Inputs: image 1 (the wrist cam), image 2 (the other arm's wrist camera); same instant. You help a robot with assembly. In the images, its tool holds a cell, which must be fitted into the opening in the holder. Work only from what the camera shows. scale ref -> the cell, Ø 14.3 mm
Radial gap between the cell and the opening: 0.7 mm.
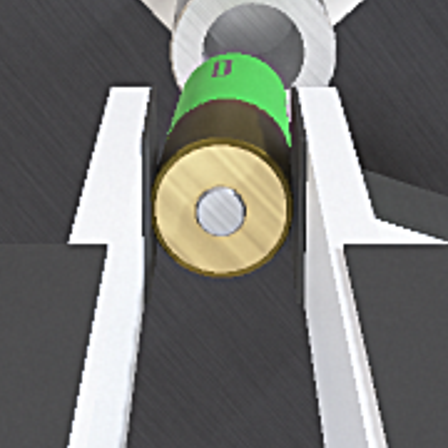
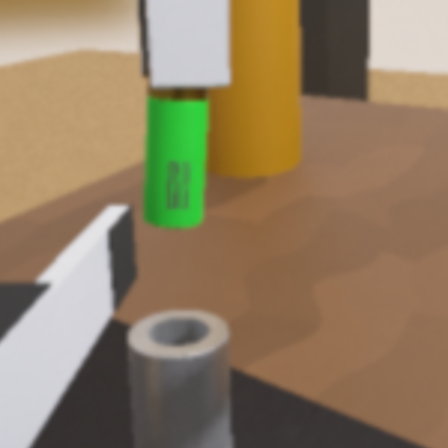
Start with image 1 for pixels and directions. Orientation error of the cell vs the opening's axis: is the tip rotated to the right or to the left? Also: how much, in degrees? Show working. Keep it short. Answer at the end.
Tip at (233, 106)
50 mm back along its center line: (220, 209)
If it were straight, that would be at (238, 248)
The difference has a component of 17.9 px to the left
At about 10.17 px/mm, that's 17.9 / 10.17 = 1.8 mm
Its back end leans asin(1.8 / 50) = 2° that way, so its tip points to the right
Final answer: 2° right
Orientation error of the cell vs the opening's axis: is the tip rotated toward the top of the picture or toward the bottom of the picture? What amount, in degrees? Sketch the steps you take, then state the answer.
Tip at (233, 106)
50 mm back along its center line: (220, 209)
If it were straight, that would be at (238, 248)
The difference has a component of 38.6 px toward the top of the picture
At about 9.53 px/mm, that's 38.6 / 9.53 = 4.1 mm
Its back end leans asin(4.1 / 50) = 5° that way, so its tip points toward the bottom of the picture
Final answer: 5° down
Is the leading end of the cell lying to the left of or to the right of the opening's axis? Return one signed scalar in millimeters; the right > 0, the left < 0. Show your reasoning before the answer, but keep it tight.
Tip at (233, 106), opening at (253, 53)
Gap along the axis ≈ 28.4 mm
Pushed straight in, it lands at (231, 53)
Its miss has a component of 21.5 px to the left
Scale that way ≈ 6.56 px/mm
Offset = 21.5 / 6.56 = 3.3 mm
Final answer: -3.3
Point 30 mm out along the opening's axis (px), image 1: (258, 109)
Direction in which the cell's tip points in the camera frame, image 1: [0.04, -0.18, 0.98]
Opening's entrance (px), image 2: (179, 331)
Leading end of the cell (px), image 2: (172, 221)
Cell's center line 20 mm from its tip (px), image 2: (176, 140)
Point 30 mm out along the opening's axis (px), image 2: (174, 218)
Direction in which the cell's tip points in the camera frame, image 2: [-0.08, 0.97, 0.23]
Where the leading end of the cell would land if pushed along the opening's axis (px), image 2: (176, 325)
